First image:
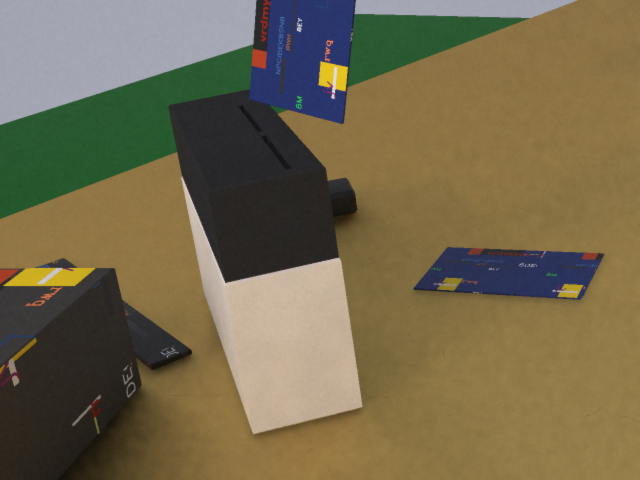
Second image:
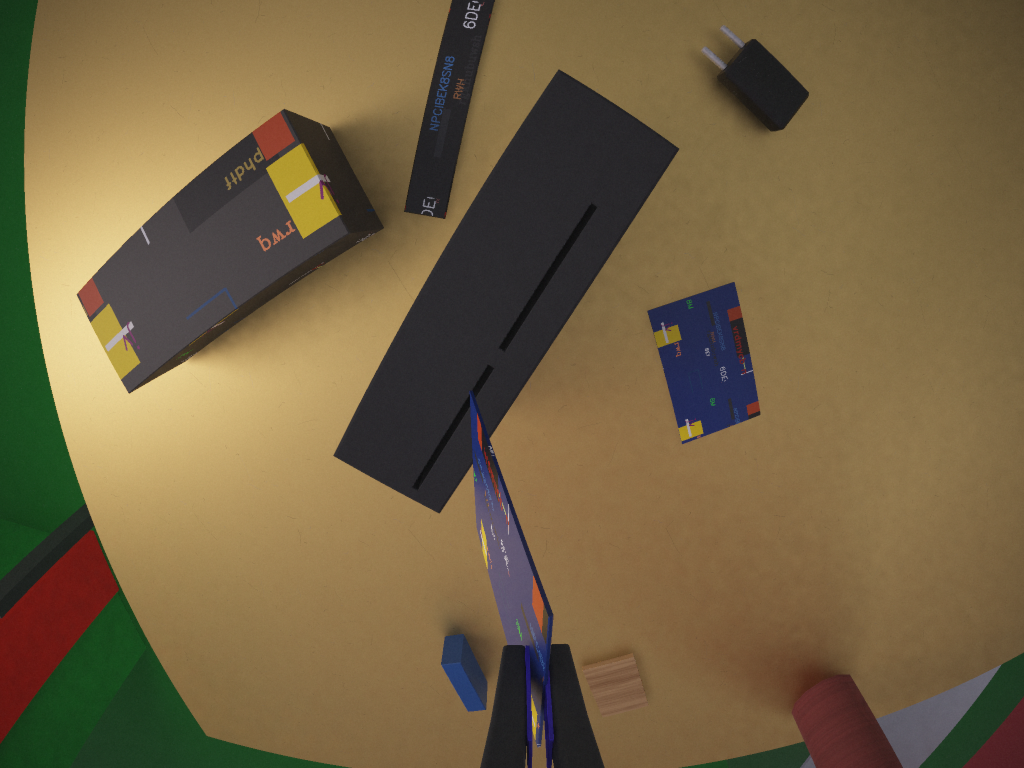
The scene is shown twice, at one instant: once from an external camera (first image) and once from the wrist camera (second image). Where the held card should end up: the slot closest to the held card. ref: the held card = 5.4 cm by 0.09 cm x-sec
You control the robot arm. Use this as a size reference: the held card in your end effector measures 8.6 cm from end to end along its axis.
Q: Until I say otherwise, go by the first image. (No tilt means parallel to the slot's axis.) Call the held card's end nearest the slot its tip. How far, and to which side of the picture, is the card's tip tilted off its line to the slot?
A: 14° to the left
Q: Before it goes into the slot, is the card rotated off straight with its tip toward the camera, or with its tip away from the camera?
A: It's rotated with its tip toward the camera.
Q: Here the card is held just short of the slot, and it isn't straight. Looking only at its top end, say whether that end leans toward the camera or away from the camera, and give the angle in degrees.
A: Away from the camera, 4°
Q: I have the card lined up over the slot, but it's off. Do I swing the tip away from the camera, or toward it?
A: Away from the camera.
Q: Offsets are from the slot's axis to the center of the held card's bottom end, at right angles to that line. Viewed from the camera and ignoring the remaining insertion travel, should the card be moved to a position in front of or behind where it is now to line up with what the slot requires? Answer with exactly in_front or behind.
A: in_front
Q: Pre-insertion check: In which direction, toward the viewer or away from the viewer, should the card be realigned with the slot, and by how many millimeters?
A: Toward the viewer, 2.0 mm
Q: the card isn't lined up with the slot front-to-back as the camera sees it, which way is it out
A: back, away from the camera
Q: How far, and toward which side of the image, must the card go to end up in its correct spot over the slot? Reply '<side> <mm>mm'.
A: left 10.3mm
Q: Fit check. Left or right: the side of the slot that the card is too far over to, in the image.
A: Right
